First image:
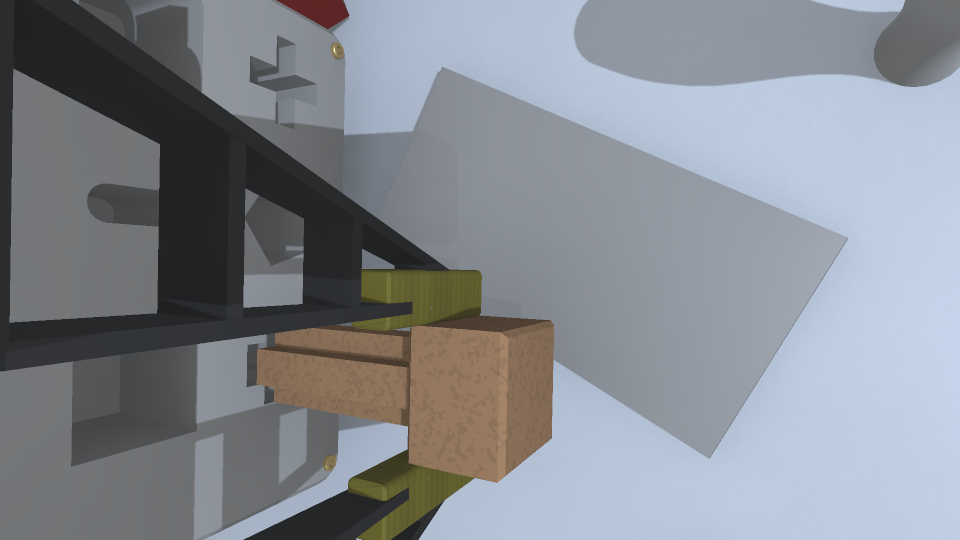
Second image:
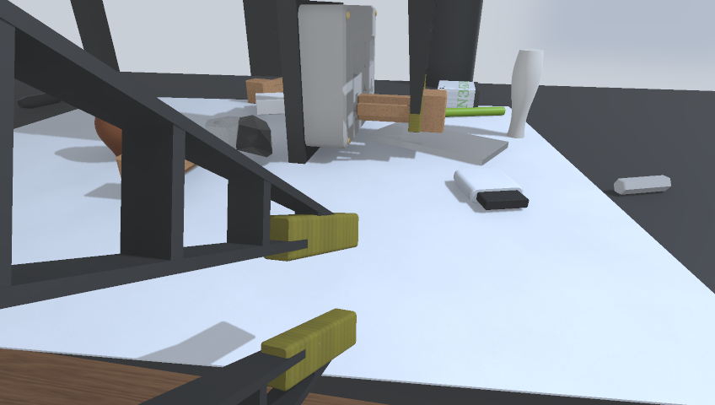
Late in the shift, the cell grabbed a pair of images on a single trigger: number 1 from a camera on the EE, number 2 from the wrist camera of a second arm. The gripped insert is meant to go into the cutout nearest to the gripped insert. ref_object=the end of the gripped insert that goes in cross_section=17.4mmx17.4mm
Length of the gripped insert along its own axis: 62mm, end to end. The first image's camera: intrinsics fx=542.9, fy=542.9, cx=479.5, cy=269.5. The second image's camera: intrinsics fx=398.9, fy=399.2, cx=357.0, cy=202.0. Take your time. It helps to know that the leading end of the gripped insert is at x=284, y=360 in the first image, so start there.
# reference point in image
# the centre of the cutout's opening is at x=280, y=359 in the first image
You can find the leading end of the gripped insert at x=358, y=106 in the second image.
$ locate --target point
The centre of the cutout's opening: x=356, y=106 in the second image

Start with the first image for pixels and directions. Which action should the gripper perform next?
It's lined up and straight, so push it straight in.
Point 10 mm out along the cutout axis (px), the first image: x=312, y=364
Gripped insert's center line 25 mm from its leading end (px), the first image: x=370, y=371
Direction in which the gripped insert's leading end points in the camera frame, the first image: [-0.89, -0.02, 0.45]
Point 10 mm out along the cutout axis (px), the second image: x=370, y=107
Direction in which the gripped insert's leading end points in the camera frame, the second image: [-0.98, -0.09, 0.17]
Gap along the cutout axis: 1.2 mm
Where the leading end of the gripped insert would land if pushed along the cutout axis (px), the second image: x=356, y=106
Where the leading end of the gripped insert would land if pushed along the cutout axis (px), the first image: x=280, y=359
